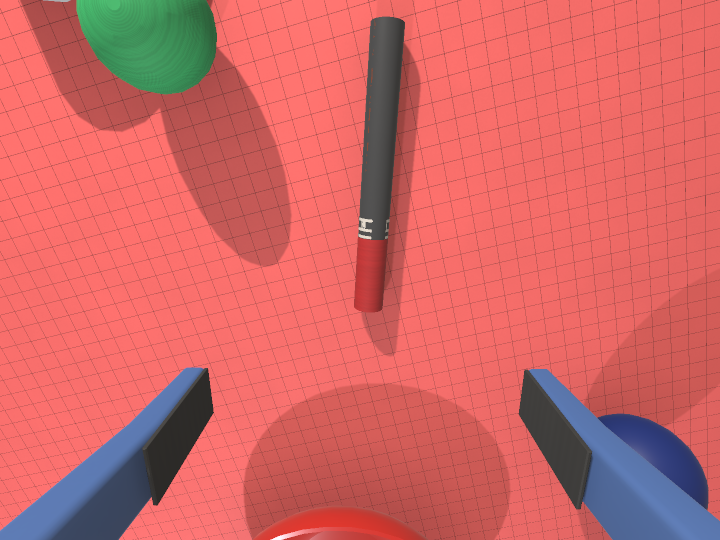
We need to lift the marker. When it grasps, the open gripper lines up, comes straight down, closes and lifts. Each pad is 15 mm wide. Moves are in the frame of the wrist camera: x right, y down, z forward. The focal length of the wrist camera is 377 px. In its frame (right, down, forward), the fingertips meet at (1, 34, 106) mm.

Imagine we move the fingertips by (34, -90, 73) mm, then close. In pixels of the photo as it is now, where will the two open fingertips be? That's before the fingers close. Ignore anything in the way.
(342, 153) and (526, 152)

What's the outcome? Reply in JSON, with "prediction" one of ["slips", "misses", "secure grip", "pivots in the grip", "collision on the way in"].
{"prediction": "misses"}
